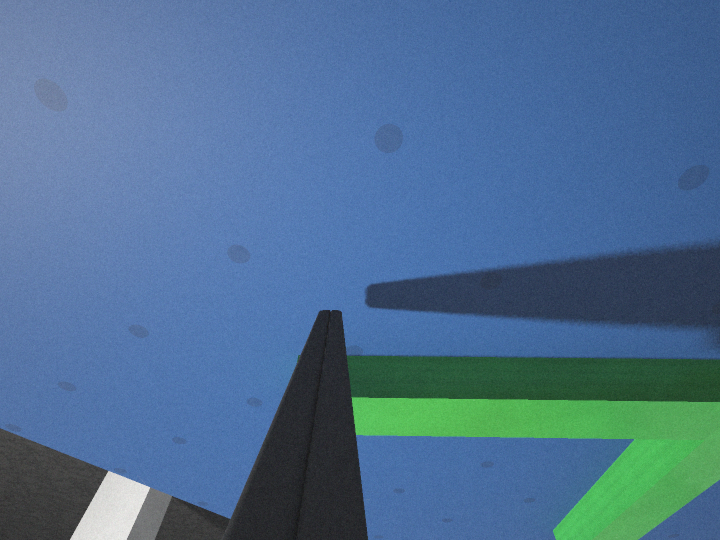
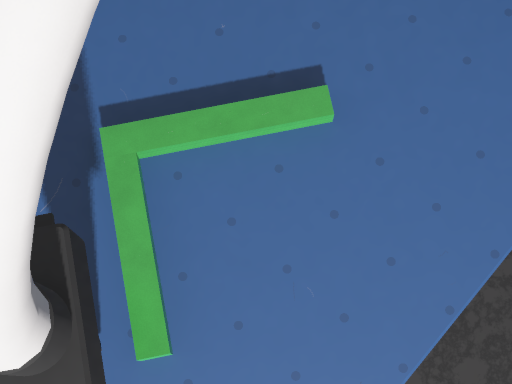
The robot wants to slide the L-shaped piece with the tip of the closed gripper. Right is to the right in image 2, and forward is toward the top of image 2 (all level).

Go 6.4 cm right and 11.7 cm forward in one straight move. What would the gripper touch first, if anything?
The L-shaped piece
